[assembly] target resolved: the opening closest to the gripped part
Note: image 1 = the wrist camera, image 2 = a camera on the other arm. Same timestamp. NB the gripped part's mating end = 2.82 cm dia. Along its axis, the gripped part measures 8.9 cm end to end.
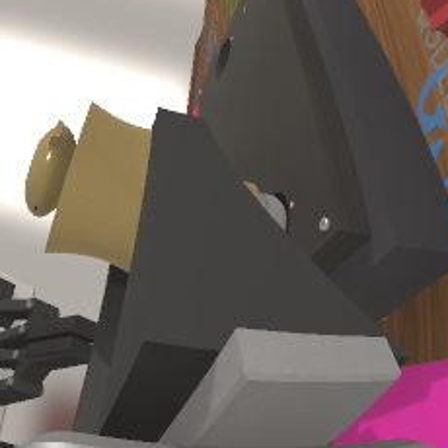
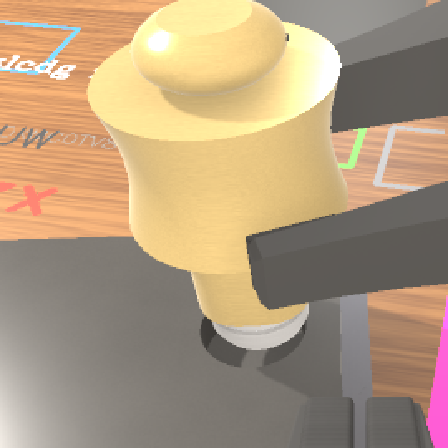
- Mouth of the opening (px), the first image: (269, 231)
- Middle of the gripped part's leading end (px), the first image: (269, 233)
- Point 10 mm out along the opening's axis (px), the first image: (246, 226)
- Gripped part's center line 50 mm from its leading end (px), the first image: (141, 199)
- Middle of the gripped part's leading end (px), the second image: (261, 317)
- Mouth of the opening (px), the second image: (253, 326)
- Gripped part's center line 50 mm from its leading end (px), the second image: (234, 174)
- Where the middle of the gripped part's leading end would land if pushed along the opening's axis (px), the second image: (262, 321)
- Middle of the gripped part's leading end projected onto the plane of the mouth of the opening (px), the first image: (272, 234)
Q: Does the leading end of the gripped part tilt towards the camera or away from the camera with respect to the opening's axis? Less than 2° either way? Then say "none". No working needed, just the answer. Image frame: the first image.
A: none
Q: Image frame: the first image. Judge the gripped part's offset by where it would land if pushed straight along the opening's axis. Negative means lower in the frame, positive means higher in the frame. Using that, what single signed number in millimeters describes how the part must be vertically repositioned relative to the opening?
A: +1 mm
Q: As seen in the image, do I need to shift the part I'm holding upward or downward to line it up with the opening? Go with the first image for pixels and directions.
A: upward
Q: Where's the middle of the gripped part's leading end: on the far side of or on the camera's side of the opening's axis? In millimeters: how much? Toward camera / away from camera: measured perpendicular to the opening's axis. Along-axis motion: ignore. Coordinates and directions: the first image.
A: Camera's side, 3 mm
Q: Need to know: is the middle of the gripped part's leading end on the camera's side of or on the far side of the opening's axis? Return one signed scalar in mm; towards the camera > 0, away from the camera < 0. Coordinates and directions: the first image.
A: 3
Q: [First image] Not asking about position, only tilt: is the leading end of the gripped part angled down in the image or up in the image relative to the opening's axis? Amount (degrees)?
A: Down, 2.8°
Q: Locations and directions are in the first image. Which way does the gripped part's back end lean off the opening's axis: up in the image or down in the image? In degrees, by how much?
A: Up, 2.8°
